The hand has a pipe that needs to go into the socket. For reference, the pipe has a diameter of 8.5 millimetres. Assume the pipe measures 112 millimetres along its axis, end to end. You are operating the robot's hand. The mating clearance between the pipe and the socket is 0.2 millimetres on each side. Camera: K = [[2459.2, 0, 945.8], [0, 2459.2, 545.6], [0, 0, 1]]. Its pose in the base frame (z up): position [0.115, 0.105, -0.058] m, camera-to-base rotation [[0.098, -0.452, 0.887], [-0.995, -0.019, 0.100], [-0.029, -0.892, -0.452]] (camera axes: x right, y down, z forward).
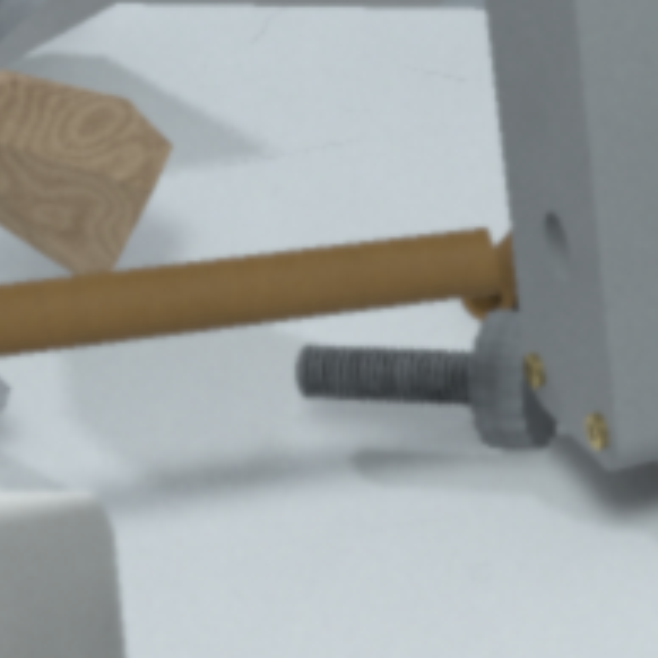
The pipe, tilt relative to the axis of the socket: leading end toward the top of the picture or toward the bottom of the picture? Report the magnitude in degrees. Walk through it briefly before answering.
Leading end at (490,260)
50 mm back along its center line: (68,312)
If it were straight, that would be at (77,342)
The difference has a component of 31.5 px toward the top of the picture
At about 8.68 px/mm, that's 31.5 / 8.68 = 3.6 mm
Its tail end leans asin(3.6 / 50) = 4° that way, so its leading end points toward the bottom of the picture
Answer: 4 degrees down

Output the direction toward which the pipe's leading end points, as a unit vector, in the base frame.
[0.46, -0.89, -0.03]

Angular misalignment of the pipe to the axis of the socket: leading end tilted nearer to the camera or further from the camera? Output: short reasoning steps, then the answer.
If it were straight, the pipe would be seen about 74° from end-on
It's seen about 80° from end-on
Its tail end leans 80 - 74 = 6° further from the camera, so its leading end points nearer to the camera
Answer: Nearer

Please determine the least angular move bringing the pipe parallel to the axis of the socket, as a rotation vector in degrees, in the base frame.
[-2, -1, 7]

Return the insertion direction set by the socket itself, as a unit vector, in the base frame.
[0.56, -0.83, 0.00]
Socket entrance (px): (557,246)
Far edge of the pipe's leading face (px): (484,262)
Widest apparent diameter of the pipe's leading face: 69 px
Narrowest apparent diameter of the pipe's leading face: 12 px
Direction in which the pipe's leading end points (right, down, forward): [0.93, -0.16, 0.33]
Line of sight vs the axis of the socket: 73 degrees
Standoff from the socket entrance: 9.0 mm
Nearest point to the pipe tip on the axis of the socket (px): (488,259)
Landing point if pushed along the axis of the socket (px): (558,247)
